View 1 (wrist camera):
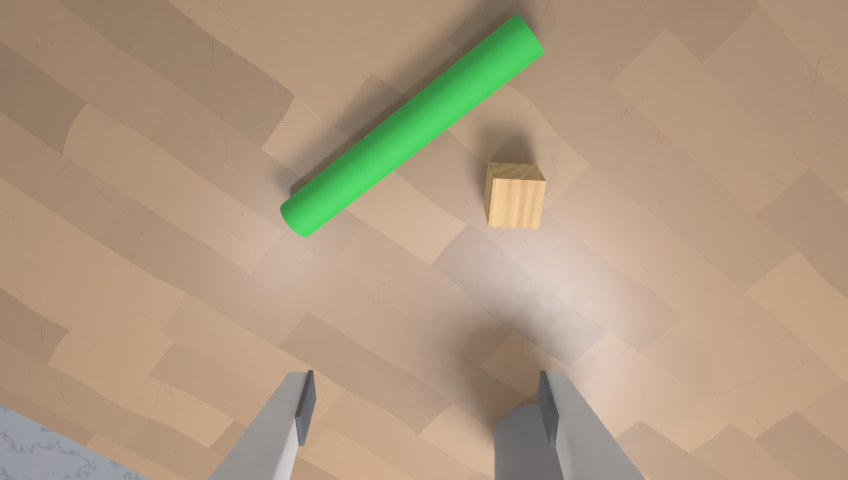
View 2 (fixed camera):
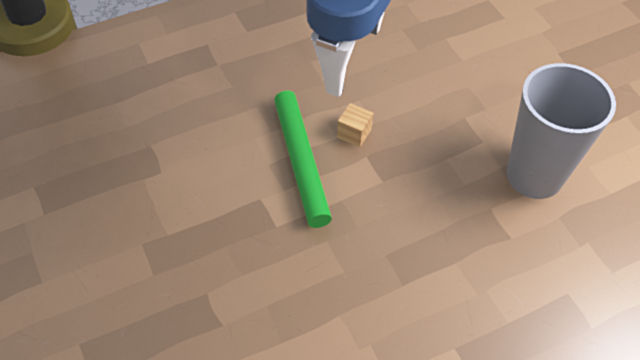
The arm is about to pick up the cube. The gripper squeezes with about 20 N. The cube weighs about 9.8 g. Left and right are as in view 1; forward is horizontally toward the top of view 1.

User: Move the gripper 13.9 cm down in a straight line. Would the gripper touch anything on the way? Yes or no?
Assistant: Yes
